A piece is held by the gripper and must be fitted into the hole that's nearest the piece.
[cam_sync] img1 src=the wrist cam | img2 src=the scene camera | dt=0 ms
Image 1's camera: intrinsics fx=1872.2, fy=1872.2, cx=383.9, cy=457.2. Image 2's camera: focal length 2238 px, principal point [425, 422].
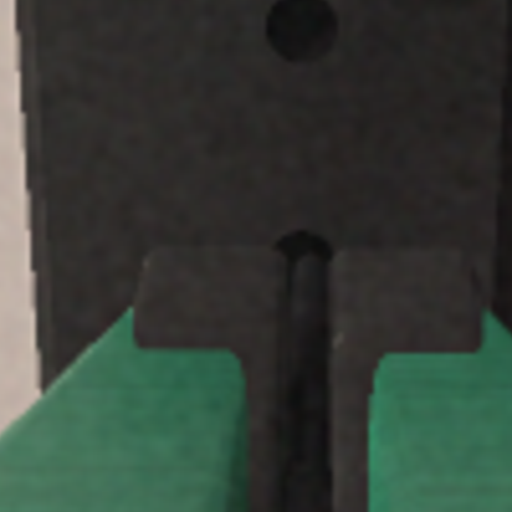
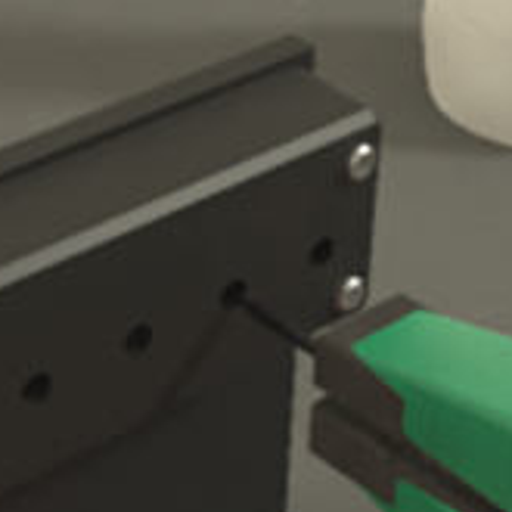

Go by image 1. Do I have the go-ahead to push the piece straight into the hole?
Yes. It's lined up and straight, so slide it straight in.
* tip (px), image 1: [310, 254]
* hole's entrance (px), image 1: [301, 263]
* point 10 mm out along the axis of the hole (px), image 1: [300, 323]
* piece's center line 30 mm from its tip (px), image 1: [308, 467]
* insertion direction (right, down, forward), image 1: [-0.03, -0.43, 0.90]
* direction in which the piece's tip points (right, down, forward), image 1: [-0.03, -0.43, 0.90]
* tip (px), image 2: [237, 298]
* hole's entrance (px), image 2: [232, 295]
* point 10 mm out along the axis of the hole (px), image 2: [291, 333]
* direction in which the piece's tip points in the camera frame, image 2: [-0.72, -0.47, 0.52]
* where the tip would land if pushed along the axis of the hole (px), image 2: [236, 297]
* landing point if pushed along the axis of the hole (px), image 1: [310, 253]
